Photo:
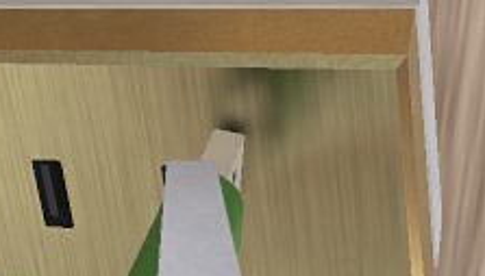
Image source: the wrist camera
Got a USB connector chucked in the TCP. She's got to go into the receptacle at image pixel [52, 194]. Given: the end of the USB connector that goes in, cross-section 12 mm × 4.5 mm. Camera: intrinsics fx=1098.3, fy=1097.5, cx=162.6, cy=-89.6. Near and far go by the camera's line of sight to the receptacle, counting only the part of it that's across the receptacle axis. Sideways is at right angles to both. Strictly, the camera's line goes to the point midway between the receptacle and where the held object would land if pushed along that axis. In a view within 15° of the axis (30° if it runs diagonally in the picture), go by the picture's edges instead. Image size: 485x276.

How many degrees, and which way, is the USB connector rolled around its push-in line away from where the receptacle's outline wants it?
11° clockwise.
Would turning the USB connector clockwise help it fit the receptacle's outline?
No.
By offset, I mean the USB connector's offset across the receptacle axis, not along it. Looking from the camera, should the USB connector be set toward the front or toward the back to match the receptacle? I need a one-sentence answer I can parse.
It should be set toward the back.
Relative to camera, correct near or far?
Far
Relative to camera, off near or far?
Near
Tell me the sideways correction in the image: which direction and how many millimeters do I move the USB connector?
Left, 21.0 mm
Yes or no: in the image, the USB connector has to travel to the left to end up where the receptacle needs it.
Yes
